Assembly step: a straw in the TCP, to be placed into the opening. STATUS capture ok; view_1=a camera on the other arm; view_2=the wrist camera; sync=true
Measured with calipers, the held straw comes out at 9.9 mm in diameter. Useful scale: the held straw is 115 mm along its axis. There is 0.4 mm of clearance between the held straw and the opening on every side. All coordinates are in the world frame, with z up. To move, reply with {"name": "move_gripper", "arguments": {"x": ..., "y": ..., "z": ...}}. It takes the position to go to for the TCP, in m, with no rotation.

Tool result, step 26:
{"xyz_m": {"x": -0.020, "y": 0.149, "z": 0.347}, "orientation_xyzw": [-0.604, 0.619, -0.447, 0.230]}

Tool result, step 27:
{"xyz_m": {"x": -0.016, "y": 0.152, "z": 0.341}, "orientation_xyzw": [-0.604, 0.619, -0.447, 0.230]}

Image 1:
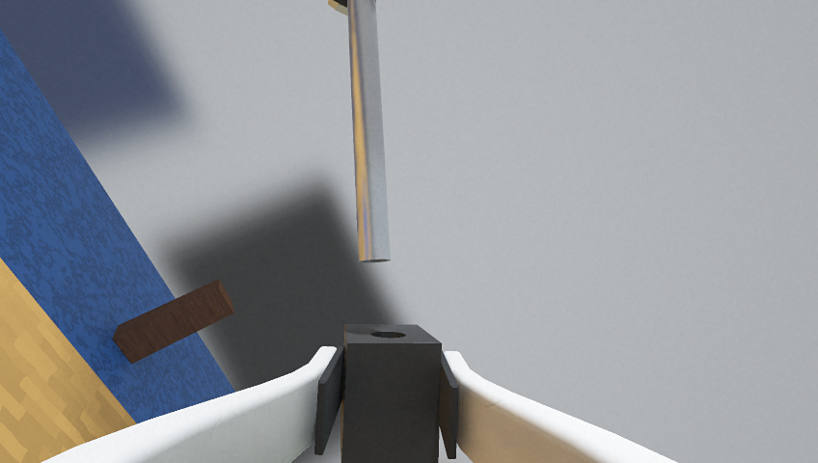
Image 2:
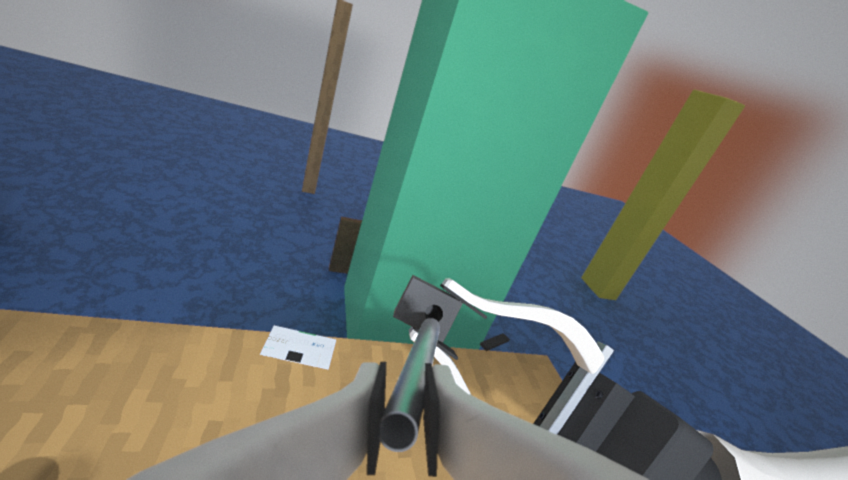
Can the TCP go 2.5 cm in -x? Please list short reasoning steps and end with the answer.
Now at {"x": -0.016, "y": 0.152, "z": 0.341}
Move by {"x": -0.025, "y": 0.000, "z": 0.000}
x: -0.016 - 0.025 = -0.041
y: 0.152 + 0.000 = 0.152
z: 0.341 + 0.000 = 0.341
Final answer: {"name": "move_gripper", "arguments": {"x": -0.041, "y": 0.152, "z": 0.341}}
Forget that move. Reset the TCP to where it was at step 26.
{"name": "move_gripper", "arguments": {"x": -0.020, "y": 0.149, "z": 0.347}}
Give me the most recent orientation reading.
[-0.604, 0.619, -0.447, 0.230]
